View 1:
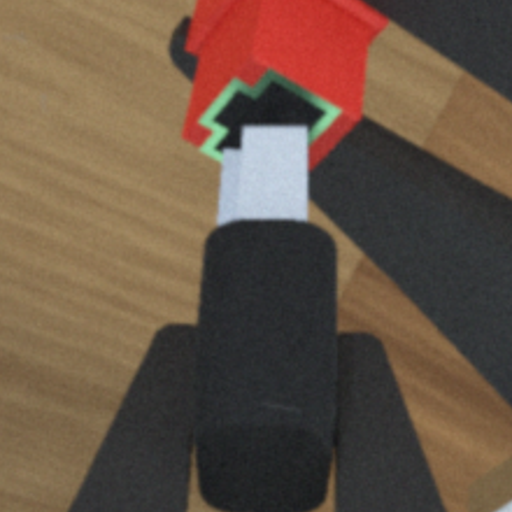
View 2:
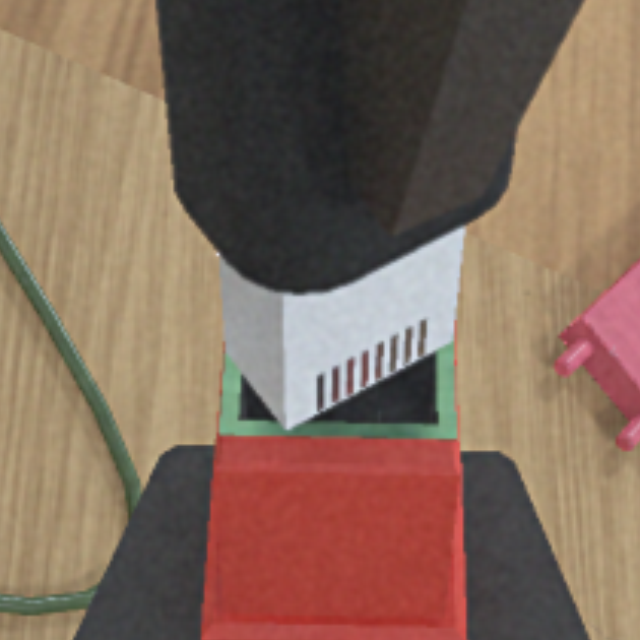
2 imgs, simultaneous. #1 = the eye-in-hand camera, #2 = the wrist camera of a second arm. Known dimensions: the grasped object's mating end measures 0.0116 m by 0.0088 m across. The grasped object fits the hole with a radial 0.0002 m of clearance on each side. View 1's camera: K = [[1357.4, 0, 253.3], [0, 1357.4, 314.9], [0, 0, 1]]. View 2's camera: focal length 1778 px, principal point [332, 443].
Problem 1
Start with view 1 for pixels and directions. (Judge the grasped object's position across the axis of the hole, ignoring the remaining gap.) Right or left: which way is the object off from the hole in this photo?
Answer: It's off to the right.
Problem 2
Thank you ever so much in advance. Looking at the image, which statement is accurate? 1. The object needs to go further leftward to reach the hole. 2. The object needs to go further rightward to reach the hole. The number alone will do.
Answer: 1
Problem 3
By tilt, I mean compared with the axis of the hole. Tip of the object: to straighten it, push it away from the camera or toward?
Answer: Away
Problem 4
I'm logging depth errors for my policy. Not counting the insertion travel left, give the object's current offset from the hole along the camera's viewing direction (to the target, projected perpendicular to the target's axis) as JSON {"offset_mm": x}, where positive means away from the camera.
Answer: {"offset_mm": 1}
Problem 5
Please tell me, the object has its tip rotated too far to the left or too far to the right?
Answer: Too far to the left.
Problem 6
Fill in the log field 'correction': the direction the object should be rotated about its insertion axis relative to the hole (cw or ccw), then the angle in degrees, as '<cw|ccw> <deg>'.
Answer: cw 34
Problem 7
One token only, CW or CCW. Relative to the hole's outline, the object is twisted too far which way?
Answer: CCW
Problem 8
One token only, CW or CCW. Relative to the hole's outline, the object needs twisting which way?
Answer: CW
